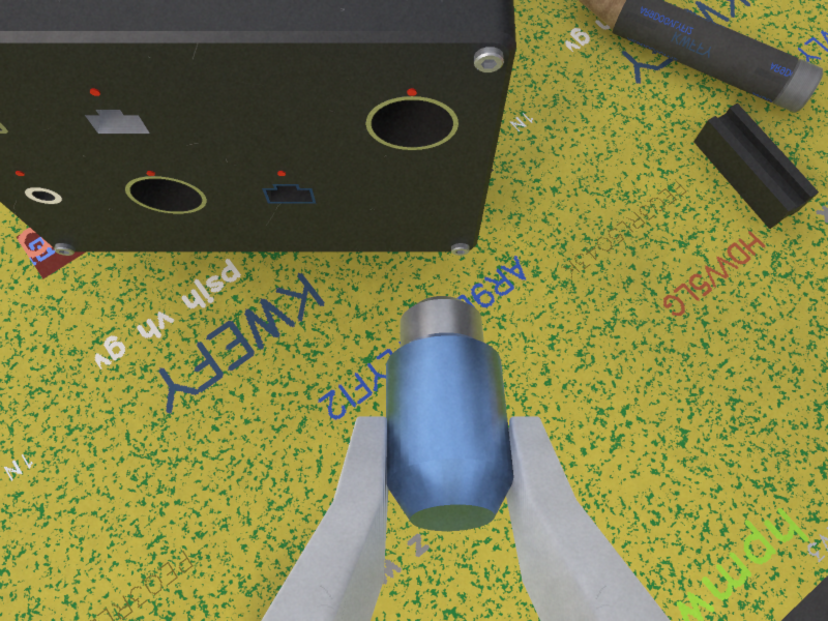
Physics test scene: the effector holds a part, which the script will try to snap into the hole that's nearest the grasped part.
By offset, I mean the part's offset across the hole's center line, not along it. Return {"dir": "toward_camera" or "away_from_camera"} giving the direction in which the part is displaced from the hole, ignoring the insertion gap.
{"dir": "away_from_camera"}

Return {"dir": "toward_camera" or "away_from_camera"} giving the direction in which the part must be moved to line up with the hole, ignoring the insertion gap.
{"dir": "toward_camera"}

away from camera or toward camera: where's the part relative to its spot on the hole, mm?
away from camera, 12 mm

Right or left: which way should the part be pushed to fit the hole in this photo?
It should be pushed to the left.

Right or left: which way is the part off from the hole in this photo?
It's off to the right.

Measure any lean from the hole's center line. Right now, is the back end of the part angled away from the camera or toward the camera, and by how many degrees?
Toward the camera, 14.6 degrees

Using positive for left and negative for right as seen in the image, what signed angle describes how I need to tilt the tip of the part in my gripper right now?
-1.9°

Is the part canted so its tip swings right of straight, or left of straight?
Left
